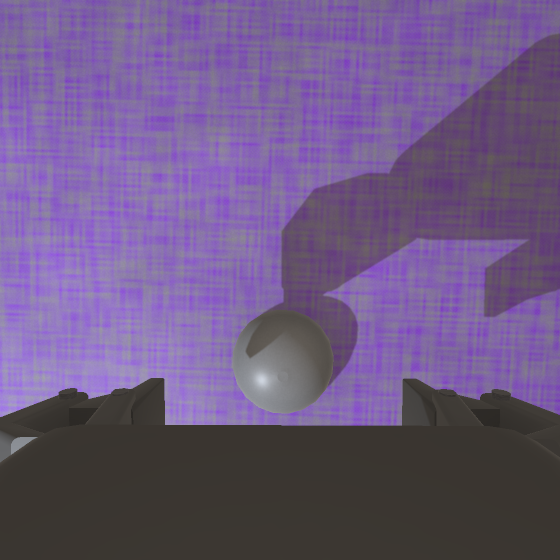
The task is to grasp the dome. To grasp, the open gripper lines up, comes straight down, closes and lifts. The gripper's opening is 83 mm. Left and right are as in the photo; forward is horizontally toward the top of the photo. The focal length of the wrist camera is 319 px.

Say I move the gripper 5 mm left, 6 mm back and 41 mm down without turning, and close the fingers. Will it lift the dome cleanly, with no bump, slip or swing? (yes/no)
yes

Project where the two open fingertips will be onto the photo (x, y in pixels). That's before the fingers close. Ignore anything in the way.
(186, 382) and (359, 383)

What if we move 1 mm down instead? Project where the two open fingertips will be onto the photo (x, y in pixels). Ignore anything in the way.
(166, 406) and (400, 407)
